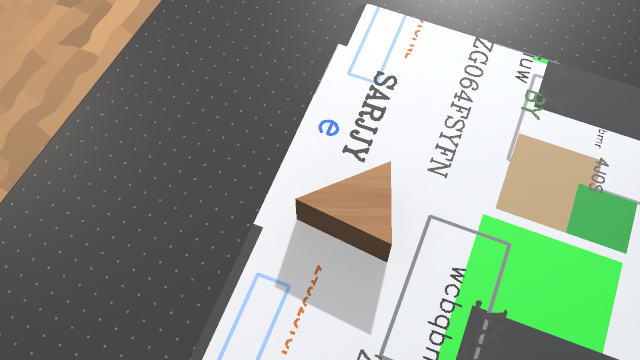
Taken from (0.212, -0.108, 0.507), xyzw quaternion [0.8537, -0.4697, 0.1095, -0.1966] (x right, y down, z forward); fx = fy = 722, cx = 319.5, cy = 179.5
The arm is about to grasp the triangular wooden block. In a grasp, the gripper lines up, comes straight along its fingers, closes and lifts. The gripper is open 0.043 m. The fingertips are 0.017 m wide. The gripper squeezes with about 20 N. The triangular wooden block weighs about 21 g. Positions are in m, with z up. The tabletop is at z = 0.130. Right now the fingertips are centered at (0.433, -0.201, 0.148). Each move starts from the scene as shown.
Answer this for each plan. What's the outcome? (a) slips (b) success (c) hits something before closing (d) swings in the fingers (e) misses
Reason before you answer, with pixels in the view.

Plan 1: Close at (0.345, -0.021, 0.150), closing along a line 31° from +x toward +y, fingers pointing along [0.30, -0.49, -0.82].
Open fingertips: (313, 241) and (315, 169)
Their height above the table: 0.020 m
Way in: clear.
The fingers overlap it by 0.013 m from their tips.
Width at the pads: 0.015 m
Once gripped, the pads press on it about 25° from head-on.
Weight: about 21 g
Center of mass: (358, 211)
The pads can hold that.
Answer: b

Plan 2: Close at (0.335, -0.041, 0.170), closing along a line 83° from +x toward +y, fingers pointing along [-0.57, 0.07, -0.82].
Open fingertips: (303, 198) and (369, 248)
Their height above the table: 0.040 m
Way in: clear.
Between the pads: nothing. They close 0.012 m to the side of it.
Answer: e

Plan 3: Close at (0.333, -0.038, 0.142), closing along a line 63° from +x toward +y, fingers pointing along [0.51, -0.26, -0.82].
Open fingertips: (307, 212) and (349, 276)
Their height above the table: 0.012 m
Way in: a finger hits the triangular wooden block at (295, 198).
Answer: c

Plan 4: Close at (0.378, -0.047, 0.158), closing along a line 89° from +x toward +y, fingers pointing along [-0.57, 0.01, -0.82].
Open fingertips: (353, 156) and (422, 195)
Their height above the table: 0.028 m
Way in: clear.
The fingers overlap it by 0.005 m from their tips.
They meet a corner or a slope.
That's too steep for friction to hold.
Answer: a

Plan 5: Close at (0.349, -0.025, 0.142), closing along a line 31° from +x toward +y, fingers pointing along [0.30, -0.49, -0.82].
Open fingertips: (322, 244) and (324, 172)
Their height above the table: 0.012 m
Way in: clear.
The fingers overlap it by 0.021 m from their tips.
Width at the pads: 0.019 m
Once gripped, the pads press on it about 25° from head-on.
Weight: about 21 g
Center of mass: (358, 211)
The pads can hold that.
Answer: b

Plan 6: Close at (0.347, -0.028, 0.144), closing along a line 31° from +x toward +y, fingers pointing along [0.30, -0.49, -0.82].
Open fingertips: (325, 249) and (327, 176)
Their height above the table: 0.014 m
Way in: clear.
The fingers overlap it by 0.021 m from their tips.
Width at the pads: 0.021 m
Once gripped, the pads press on it about 25° from head-on.
Weight: about 21 g
Center of mass: (358, 211)
The pads can hold that.
Answer: b

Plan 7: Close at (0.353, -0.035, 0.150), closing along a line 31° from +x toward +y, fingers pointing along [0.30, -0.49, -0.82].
Open fingertips: (342, 244) and (343, 171)
Their height above the table: 0.020 m
Way in: clear.
The fingers overlap it by 0.016 m from their tips.
Width at the pads: 0.030 m
Once gripped, the pads press on it about 25° from head-on.
Weight: about 21 g
Center of mass: (358, 211)
The pads can hold that.
Answer: b
